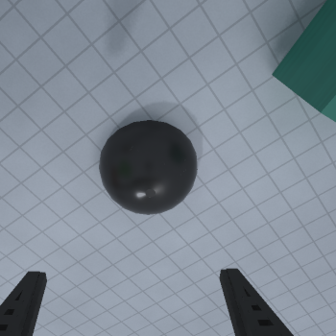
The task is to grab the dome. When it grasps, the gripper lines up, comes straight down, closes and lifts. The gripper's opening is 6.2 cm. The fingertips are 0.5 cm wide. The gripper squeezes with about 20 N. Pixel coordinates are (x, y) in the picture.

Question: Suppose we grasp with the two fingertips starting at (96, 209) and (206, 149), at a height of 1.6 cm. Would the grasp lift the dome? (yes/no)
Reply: no
